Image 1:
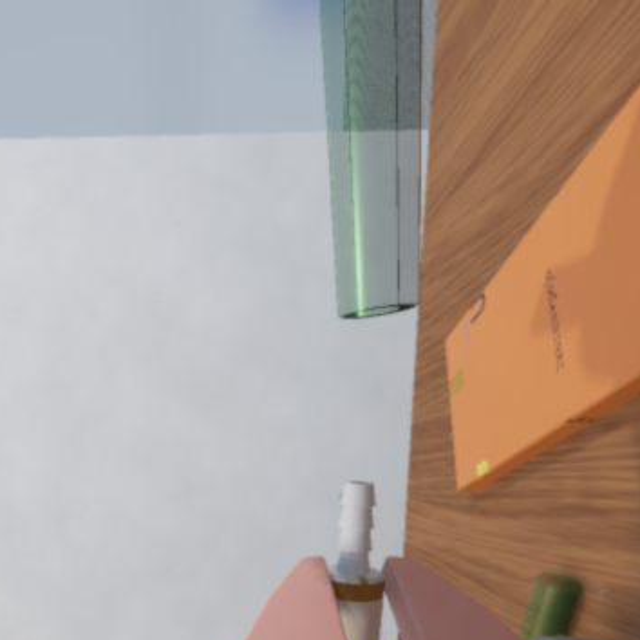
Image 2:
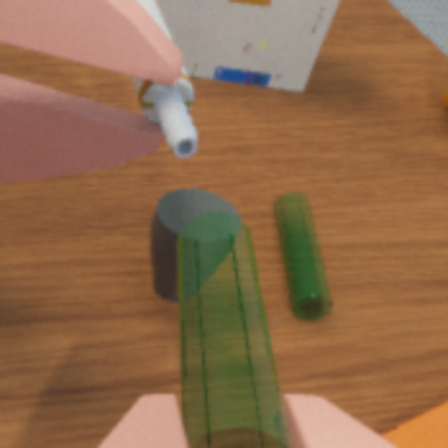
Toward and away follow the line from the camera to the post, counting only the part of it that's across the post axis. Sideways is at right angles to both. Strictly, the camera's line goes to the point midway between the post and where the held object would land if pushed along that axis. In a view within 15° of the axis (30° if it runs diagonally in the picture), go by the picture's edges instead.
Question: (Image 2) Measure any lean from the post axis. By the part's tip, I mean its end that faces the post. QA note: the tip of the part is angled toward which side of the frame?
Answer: Right

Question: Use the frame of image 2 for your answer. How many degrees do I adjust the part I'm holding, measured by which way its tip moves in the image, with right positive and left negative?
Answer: -7°

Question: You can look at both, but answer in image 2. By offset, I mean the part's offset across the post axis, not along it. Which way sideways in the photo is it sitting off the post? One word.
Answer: left

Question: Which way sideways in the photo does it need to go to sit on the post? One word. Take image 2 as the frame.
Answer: right

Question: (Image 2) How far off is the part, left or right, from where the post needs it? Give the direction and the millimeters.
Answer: 1.1 mm left

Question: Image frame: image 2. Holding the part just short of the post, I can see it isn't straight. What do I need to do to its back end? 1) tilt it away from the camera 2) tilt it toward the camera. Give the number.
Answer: 1
